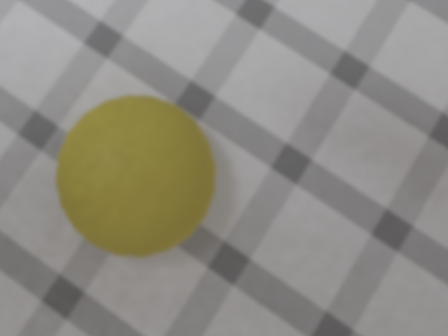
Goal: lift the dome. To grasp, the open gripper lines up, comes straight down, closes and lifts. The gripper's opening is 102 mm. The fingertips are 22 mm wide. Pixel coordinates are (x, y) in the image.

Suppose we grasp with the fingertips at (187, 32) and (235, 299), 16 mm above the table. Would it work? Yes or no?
No
